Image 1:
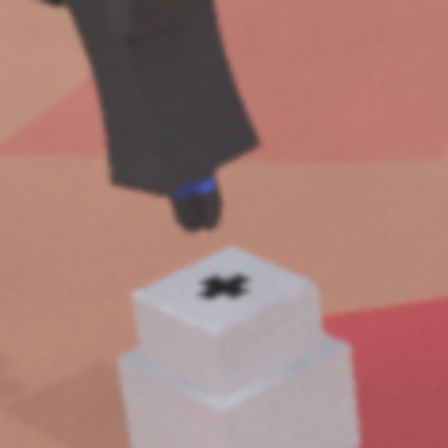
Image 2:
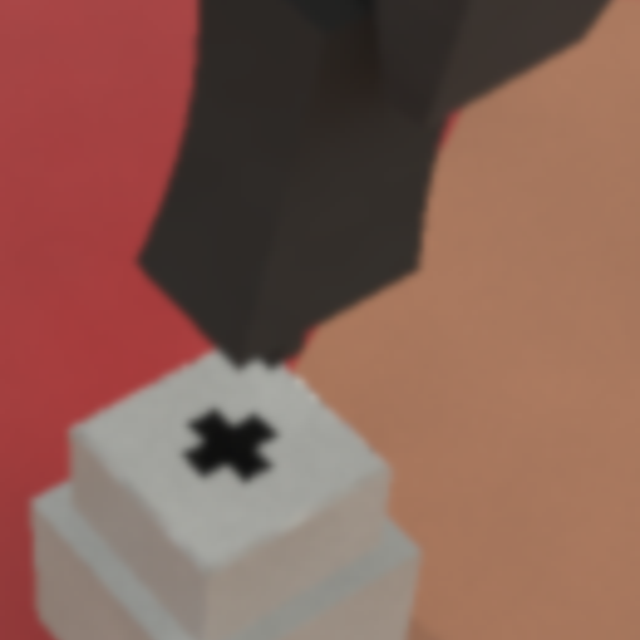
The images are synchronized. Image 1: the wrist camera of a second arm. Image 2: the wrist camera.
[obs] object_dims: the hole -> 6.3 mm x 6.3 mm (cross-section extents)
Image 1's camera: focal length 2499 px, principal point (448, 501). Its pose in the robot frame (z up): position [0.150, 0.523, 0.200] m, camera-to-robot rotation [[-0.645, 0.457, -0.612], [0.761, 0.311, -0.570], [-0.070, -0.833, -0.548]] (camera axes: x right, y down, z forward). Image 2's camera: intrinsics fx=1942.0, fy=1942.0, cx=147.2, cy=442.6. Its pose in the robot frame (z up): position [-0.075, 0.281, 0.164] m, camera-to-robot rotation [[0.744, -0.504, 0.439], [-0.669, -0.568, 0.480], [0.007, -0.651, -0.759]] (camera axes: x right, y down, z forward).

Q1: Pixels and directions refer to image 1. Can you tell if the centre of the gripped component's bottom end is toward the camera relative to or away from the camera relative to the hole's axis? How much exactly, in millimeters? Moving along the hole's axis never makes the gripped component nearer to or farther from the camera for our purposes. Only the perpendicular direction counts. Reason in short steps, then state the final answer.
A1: Image 1: tip at (203, 226), hole at (224, 286)
Image 2: tip at (257, 347), hole at (230, 444)
Let g be the gap along the axis, d the offset away from image 1's camera, and s the offset to the right in image 1
s ≈ -1.4 mm
In image 1 it looks 6.9 mm out along the axis: 0.88 g + 0.47 d = 6.9
In image 2 it looks 6.1 mm out along the axis: 0.65 g - 0.76 d - 0.06 s = 6.1
Solving: g = 8.3 mm, d = -0.8 mm
Answer: toward, 0.8 mm
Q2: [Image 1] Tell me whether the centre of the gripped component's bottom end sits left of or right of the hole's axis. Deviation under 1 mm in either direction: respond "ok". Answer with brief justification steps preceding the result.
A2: Tip at (203, 226), hole at (224, 286)
Gap along the axis ≈ 8.2 mm
Pushed straight in, it lands at (212, 291)
Its miss has a component of 12.3 px left
Scale that way ≈ 8.99 px/mm
Offset = 12.3 / 8.99 = 1.4 mm
Answer: left
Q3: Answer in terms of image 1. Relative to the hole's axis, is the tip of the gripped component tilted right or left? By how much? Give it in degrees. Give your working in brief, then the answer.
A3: Tip at (203, 226)
20 mm back along its center line: (157, 56)
If it were straight, that would be at (179, 57)
The difference has a component of 22.0 px left
At about 9.52 px/mm, that's 22.0 / 9.52 = 2.3 mm
Its top leans asin(2.3 / 20) = 7° that way, so its tip points right
Answer: right, 7°
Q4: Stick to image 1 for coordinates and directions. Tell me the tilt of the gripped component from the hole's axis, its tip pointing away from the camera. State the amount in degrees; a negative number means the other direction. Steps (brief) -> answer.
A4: If it were straight, the gripped component would be seen about 64° from end-on
It's seen about 68° from end-on
Its top leans 68 - 64 = 4° away from the camera, so its tip points toward the camera
Answer: -4
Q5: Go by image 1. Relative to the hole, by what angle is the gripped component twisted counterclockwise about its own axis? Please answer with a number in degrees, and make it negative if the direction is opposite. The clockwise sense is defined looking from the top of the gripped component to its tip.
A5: +2
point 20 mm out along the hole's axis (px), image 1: (201, 124)
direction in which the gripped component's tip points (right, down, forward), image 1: [0.19, 0.85, 0.49]
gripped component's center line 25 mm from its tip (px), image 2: (339, 38)
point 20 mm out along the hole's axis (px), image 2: (244, 214)
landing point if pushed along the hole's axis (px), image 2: (250, 435)
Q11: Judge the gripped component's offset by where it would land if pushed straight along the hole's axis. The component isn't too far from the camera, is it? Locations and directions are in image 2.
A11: Yes, it is.
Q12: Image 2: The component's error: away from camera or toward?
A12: Away from the camera.
